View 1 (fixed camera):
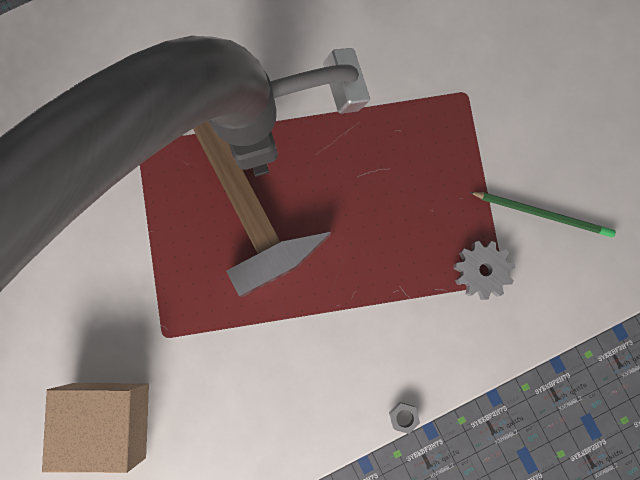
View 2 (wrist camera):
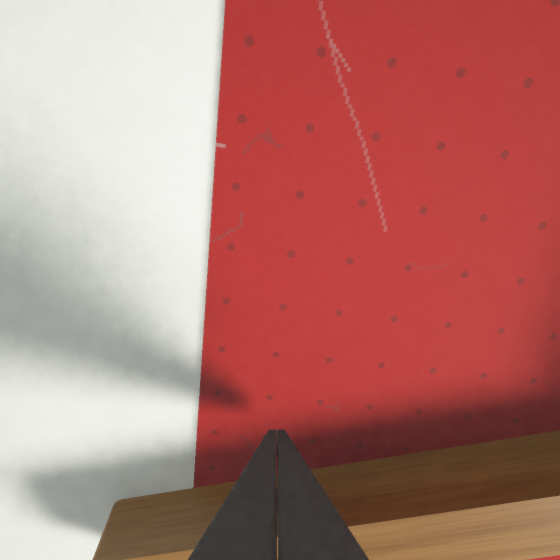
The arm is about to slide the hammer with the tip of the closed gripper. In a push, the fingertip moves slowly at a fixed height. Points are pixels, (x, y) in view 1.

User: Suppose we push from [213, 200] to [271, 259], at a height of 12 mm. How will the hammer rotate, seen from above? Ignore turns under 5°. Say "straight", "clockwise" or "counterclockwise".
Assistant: clockwise
